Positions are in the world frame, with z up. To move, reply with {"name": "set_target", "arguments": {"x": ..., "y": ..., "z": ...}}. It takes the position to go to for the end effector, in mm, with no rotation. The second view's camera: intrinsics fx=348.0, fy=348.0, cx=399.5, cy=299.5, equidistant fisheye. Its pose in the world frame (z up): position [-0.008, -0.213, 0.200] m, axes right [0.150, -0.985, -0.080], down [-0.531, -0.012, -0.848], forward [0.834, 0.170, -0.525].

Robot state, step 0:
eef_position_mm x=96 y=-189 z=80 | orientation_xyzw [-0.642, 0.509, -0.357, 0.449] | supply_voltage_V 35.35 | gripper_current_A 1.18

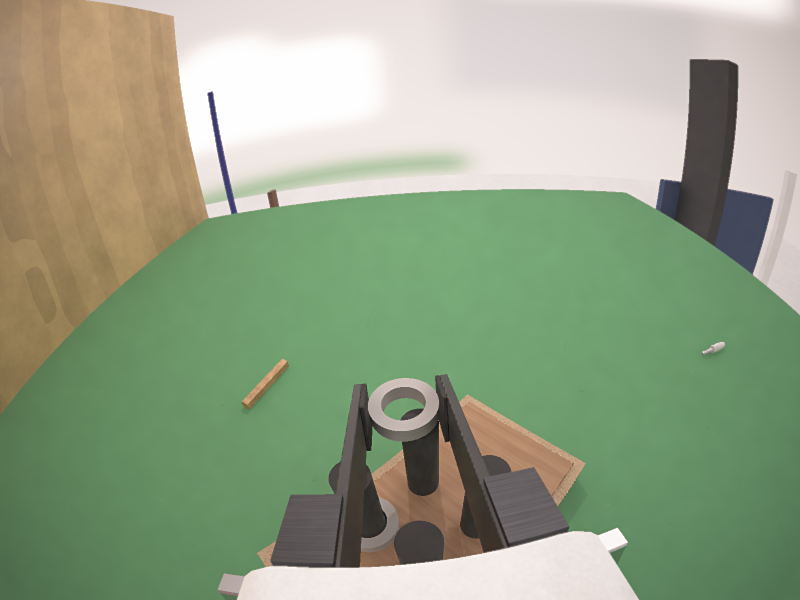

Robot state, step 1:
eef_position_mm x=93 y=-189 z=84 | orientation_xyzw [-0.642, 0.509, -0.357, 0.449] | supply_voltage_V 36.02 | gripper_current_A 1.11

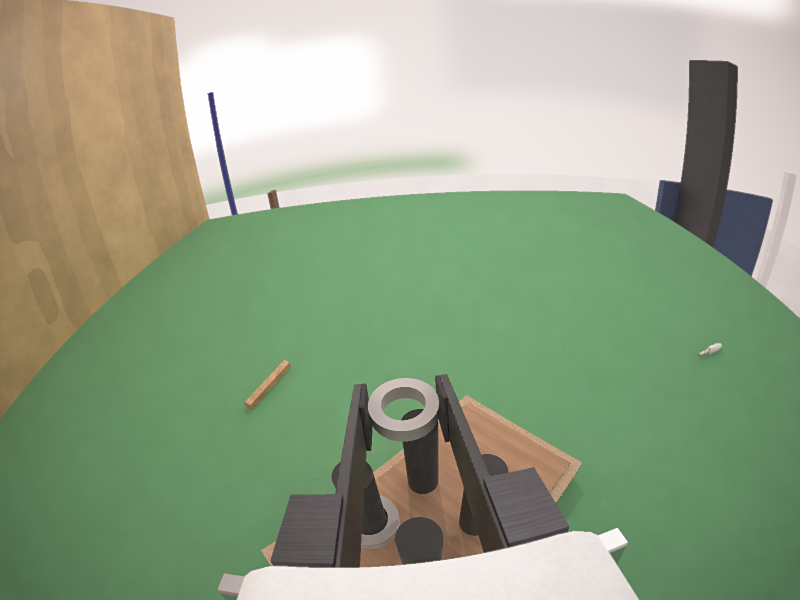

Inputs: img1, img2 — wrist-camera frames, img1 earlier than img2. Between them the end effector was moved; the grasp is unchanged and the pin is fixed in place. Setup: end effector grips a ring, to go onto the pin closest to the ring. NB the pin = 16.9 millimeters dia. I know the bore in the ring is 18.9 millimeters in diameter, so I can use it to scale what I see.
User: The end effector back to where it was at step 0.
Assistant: {"name": "set_target", "arguments": {"x": 96, "y": -189, "z": 80}}
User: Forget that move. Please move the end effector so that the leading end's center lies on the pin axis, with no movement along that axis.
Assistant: {"name": "set_target", "arguments": {"x": 93, "y": -195, "z": 84}}
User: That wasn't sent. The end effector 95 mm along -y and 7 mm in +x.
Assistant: {"name": "set_target", "arguments": {"x": 100, "y": -284, "z": 84}}
